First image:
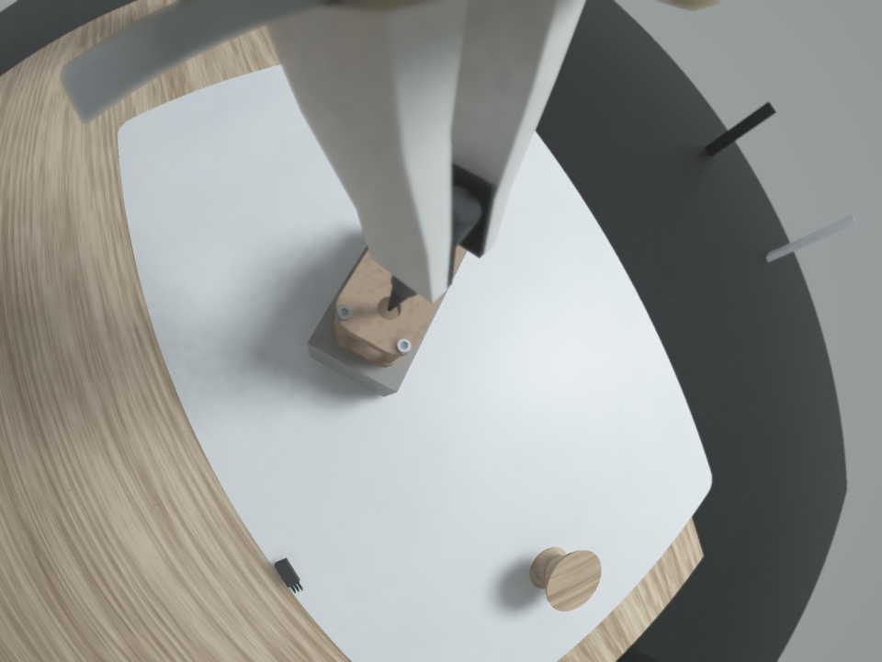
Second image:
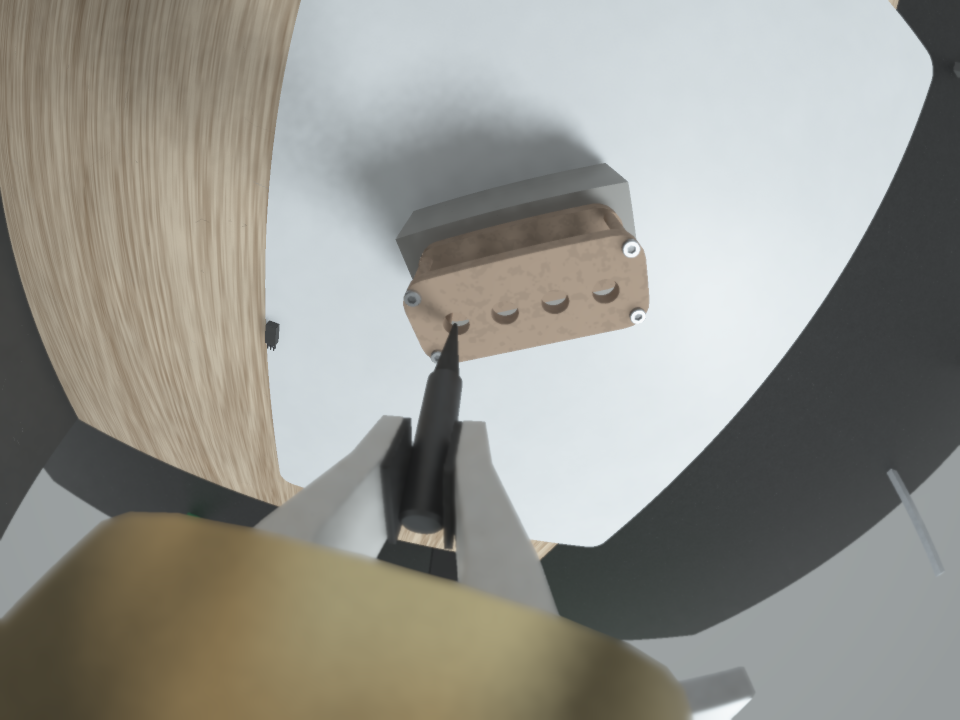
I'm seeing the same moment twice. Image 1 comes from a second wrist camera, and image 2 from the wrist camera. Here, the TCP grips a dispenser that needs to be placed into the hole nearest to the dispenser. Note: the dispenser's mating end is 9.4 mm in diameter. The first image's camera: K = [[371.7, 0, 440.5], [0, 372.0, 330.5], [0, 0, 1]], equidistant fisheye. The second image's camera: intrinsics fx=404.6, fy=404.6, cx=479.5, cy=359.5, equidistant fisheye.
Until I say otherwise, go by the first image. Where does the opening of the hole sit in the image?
[389, 308]

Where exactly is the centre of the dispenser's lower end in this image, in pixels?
[389, 309]

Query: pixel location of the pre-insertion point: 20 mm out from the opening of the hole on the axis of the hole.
[398, 293]

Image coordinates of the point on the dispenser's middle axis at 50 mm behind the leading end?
[419, 262]

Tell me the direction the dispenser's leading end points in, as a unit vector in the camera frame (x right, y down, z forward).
[-0.31, 0.23, 0.92]

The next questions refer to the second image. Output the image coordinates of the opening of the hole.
[456, 324]

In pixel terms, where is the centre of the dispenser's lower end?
[455, 325]

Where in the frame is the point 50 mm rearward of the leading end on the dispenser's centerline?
[438, 420]

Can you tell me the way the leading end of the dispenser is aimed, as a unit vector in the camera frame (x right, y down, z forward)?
[0.05, -0.62, 0.78]

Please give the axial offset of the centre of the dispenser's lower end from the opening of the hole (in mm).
0 mm

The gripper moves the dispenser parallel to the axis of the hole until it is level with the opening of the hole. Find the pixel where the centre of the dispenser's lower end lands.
[455, 324]

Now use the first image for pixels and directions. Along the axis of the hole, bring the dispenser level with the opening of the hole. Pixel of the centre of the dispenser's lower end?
[389, 309]

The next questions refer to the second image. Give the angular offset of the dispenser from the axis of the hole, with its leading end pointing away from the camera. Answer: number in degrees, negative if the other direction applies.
0

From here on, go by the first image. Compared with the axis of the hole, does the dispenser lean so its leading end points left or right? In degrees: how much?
0°

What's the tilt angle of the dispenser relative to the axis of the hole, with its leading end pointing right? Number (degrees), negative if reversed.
0
